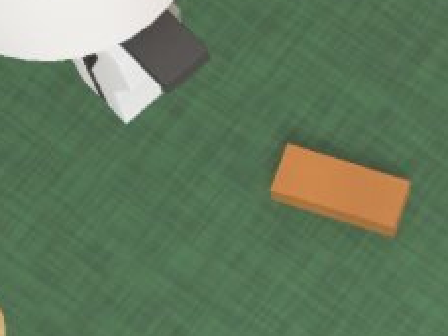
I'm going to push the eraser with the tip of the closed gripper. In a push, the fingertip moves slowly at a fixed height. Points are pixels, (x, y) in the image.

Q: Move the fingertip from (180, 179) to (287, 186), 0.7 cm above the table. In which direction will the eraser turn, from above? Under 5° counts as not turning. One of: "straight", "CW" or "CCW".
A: straight
